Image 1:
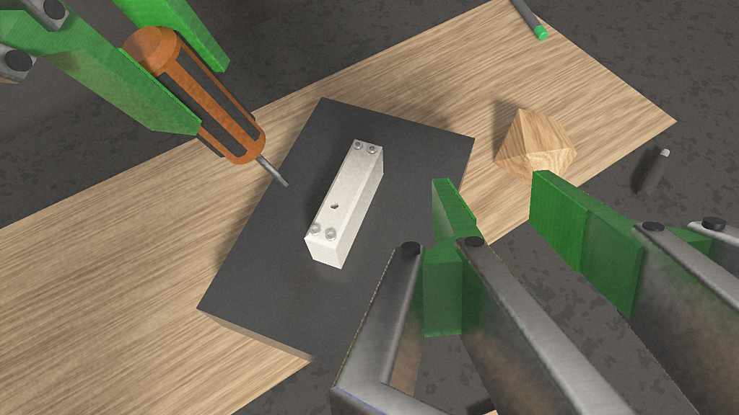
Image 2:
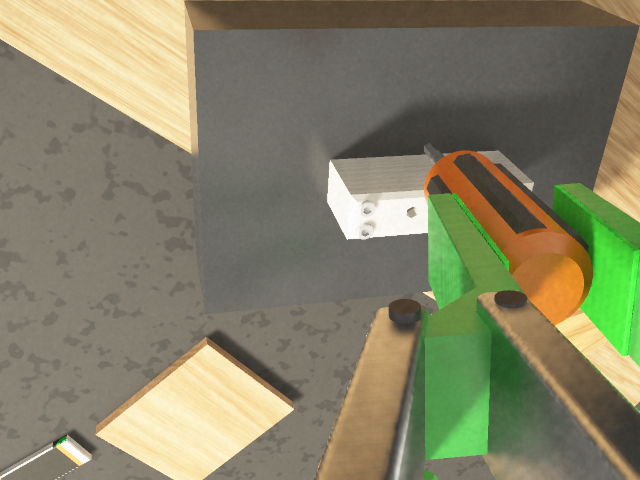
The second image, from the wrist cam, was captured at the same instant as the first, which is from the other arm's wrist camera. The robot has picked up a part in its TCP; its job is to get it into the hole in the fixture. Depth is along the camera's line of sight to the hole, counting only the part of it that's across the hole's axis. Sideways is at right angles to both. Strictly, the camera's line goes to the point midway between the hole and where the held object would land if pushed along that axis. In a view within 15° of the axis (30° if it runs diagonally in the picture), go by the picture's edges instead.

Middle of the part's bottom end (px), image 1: [285, 184]
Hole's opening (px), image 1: [334, 205]
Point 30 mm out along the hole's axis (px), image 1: [326, 175]
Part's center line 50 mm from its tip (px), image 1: [235, 135]
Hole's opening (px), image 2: [412, 212]
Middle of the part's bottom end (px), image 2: [429, 148]
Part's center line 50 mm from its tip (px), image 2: [468, 196]
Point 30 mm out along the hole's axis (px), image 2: [444, 256]
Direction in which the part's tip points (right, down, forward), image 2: [-0.06, -0.38, 0.92]
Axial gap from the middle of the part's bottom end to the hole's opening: 0.70 cm
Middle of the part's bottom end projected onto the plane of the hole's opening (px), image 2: [421, 139]
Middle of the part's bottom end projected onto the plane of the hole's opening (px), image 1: [288, 190]

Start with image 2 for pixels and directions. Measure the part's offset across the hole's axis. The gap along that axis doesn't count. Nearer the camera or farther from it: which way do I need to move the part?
Farther from it.

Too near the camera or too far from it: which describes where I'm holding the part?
Too near the camera.

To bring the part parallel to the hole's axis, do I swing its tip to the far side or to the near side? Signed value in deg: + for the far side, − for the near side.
-14

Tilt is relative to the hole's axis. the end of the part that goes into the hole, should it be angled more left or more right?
left

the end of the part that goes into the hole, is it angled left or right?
right

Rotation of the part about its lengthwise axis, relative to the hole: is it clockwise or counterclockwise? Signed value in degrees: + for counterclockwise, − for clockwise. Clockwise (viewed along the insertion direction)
5

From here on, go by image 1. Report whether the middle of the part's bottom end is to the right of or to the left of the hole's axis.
Left
